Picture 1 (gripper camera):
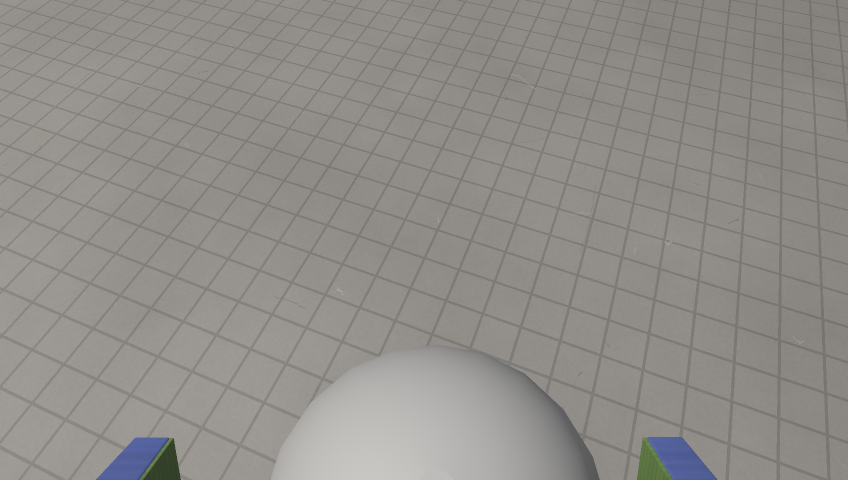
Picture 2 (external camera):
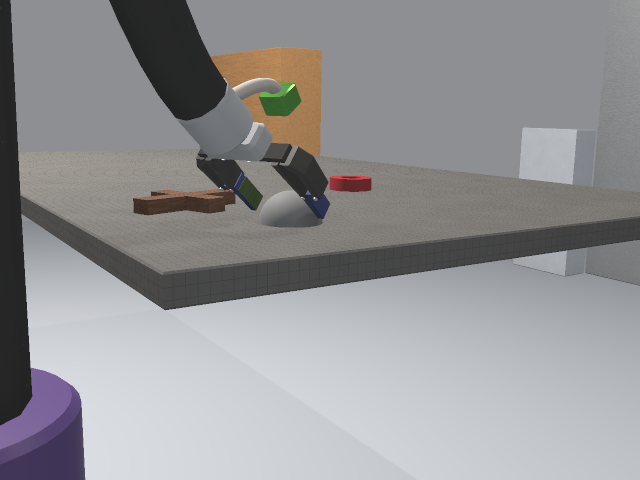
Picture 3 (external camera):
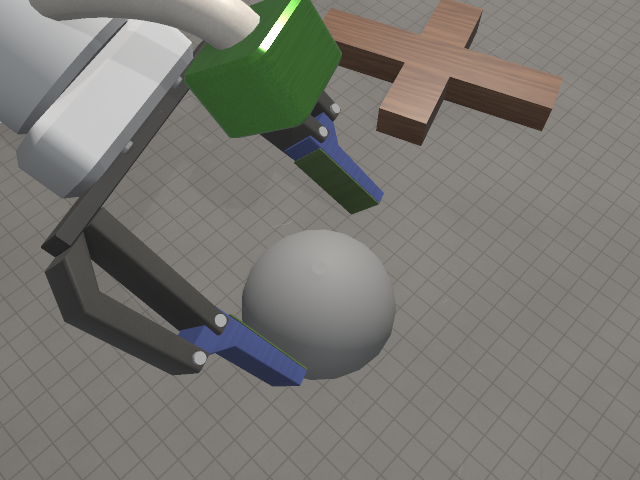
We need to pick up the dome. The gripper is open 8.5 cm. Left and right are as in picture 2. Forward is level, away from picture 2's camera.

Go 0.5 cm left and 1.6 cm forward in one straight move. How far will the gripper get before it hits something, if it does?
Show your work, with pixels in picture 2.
Path of the gripper's tip: (289, 206) to (285, 204)
Height above the table: 1.6 cm to 1.6 cm
After 0.6 cm, a finger hits the dome at (316, 217).
Answer: About 0.6 cm
